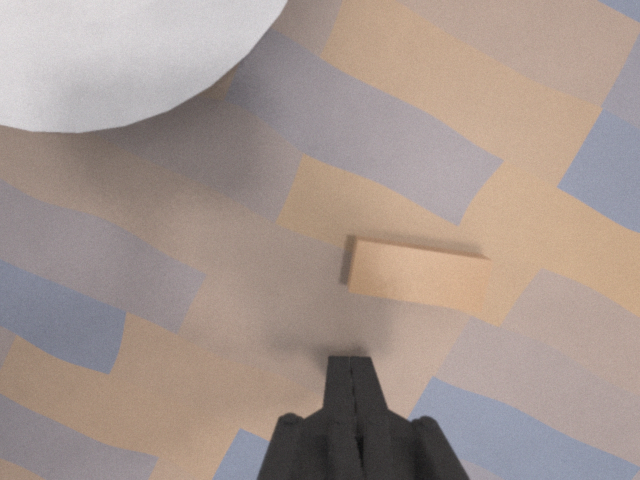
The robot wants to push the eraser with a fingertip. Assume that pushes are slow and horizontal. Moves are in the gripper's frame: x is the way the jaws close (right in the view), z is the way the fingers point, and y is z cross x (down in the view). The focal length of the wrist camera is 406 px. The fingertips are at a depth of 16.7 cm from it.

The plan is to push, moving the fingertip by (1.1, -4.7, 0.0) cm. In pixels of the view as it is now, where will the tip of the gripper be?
(381, 263)

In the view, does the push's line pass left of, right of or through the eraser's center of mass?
Left of it

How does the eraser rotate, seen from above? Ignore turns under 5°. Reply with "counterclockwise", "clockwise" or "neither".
clockwise
